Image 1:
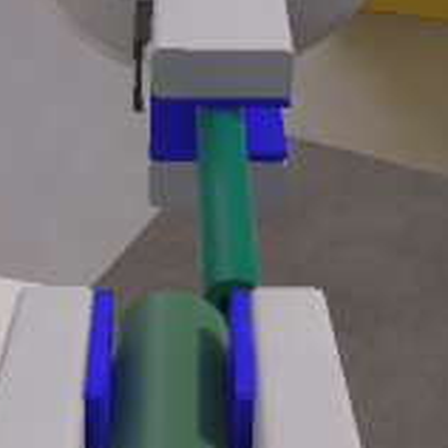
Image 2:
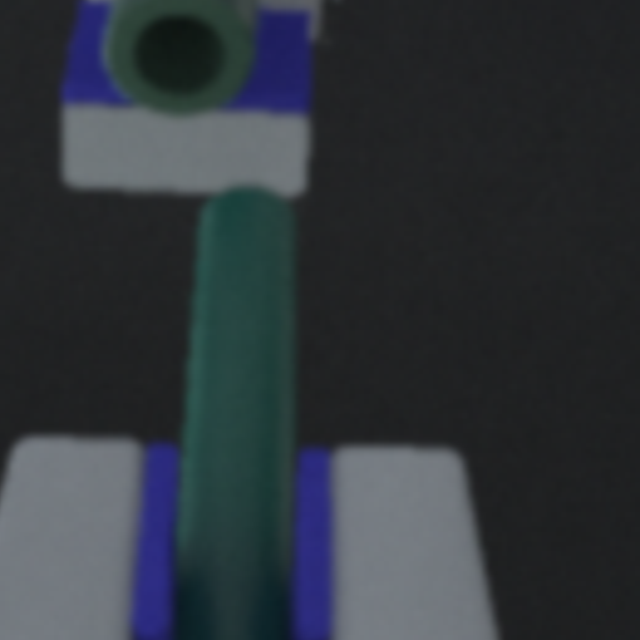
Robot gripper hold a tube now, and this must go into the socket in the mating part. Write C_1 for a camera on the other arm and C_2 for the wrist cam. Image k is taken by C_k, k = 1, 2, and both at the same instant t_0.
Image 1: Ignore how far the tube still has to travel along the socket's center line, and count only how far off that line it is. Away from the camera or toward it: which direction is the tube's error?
Away from the camera.
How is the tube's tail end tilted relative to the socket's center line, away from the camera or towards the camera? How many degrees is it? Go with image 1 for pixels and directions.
1 deg away
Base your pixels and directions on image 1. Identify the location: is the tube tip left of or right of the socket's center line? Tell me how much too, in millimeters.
7.2 mm right
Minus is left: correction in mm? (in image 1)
-7.2 mm
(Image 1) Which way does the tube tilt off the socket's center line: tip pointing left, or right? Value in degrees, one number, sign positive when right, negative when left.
+1
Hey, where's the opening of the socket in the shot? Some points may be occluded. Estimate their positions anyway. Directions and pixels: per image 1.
[171, 334]
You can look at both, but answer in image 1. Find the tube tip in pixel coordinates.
[232, 303]
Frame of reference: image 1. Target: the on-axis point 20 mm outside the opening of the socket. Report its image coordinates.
[173, 221]
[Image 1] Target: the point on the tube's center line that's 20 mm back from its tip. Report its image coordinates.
[225, 204]
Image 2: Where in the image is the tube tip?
[248, 224]
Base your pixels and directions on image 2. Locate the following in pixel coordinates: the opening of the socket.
[179, 55]
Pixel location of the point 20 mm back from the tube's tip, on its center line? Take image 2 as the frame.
[241, 389]
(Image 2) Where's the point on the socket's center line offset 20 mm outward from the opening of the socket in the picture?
[162, 196]
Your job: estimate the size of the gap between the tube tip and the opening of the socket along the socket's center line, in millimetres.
12.6
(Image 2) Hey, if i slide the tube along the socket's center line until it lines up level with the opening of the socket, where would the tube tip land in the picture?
[253, 134]
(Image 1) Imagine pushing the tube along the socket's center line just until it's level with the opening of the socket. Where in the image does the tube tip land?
[235, 380]
